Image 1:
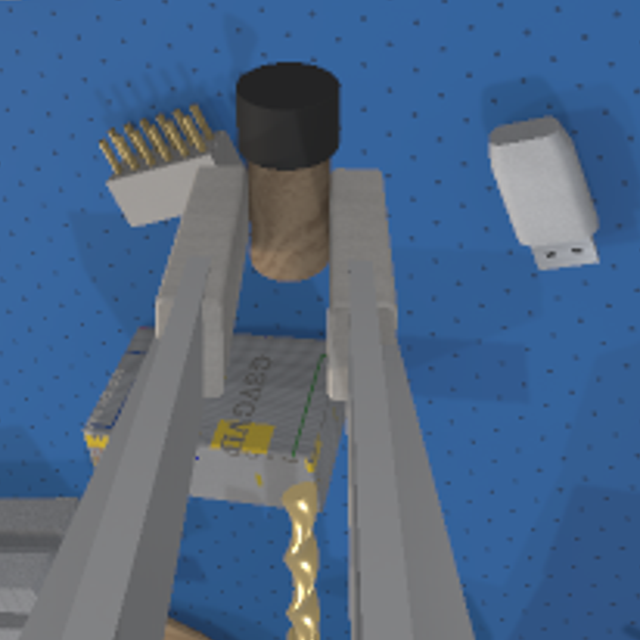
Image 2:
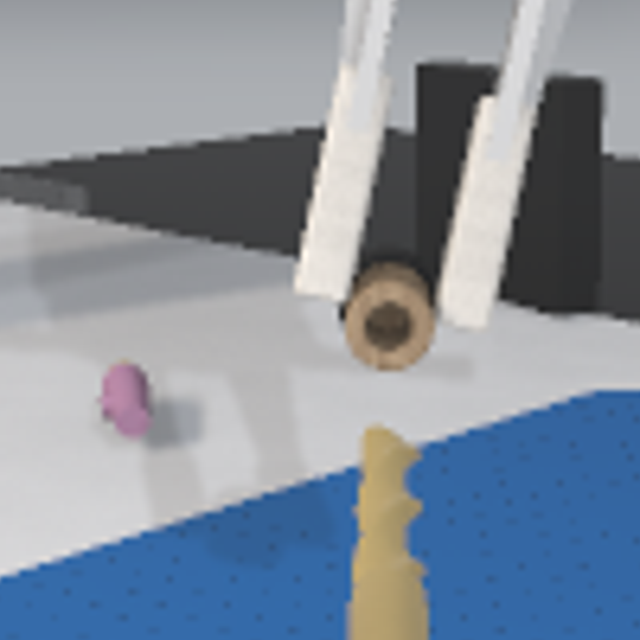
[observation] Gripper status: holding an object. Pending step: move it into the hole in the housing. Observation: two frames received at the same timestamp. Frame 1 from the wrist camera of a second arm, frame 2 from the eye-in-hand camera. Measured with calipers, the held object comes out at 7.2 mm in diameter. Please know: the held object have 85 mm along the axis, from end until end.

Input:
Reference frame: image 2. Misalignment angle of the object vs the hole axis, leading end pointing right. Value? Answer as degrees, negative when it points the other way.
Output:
1

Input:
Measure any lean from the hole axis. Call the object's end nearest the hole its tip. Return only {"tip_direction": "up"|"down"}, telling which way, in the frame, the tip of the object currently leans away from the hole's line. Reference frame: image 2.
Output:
{"tip_direction": "up"}

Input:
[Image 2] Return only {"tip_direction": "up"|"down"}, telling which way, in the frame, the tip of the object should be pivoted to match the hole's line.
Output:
{"tip_direction": "down"}

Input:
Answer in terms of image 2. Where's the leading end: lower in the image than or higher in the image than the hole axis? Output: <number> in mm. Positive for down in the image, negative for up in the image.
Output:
4.3
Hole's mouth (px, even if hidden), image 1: (290, 256)
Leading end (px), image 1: (299, 491)
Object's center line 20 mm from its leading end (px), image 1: (301, 557)
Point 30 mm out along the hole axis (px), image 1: (292, 393)
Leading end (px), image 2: (390, 445)
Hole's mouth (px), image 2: (389, 327)
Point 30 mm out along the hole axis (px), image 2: (390, 364)
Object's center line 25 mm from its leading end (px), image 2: (389, 518)
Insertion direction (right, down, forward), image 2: [-0.04, -0.13, 0.99]
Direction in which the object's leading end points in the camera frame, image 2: [-0.03, -0.21, 0.98]
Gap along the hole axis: 58.8 mm
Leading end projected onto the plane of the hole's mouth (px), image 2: (388, 356)
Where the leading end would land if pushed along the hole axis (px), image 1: (295, 241)
